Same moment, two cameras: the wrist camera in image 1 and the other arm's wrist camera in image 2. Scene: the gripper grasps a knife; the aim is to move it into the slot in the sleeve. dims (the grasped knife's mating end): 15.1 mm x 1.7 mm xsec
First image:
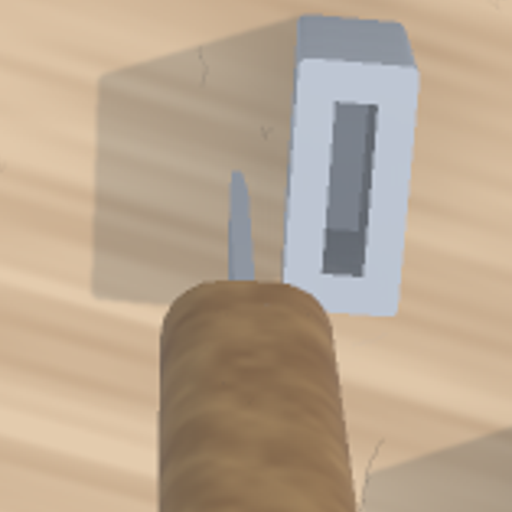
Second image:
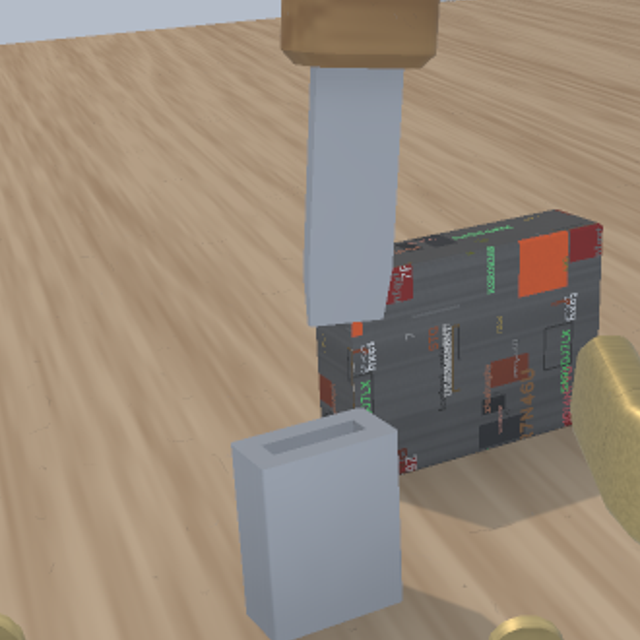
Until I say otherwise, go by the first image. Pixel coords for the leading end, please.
(235, 239)

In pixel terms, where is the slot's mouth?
(349, 191)

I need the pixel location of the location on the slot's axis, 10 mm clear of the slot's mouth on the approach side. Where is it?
(351, 210)

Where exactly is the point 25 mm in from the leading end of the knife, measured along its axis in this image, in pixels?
(241, 339)

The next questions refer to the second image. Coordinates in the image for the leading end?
(346, 322)

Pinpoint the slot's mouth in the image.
(314, 437)

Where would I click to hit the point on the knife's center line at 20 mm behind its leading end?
(352, 192)

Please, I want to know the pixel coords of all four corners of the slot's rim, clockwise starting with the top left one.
(261, 445), (353, 420), (366, 428), (273, 455)

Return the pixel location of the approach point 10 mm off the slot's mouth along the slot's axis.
(311, 382)

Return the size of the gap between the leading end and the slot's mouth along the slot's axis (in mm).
23.9

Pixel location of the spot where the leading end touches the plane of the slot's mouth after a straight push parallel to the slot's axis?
(352, 460)

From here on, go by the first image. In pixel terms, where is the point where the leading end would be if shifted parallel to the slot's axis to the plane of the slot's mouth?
(240, 189)

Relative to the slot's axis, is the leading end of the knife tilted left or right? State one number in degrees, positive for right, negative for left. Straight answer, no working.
-2

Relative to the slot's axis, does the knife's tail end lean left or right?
Right

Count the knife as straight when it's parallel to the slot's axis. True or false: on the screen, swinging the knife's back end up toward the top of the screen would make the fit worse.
False

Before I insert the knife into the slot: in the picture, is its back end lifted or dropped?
Dropped

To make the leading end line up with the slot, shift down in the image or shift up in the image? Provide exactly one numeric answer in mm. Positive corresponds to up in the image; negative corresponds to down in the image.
-0.2

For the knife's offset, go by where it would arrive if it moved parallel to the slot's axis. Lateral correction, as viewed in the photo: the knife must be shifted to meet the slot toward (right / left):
Right

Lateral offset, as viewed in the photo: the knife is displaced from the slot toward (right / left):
Left
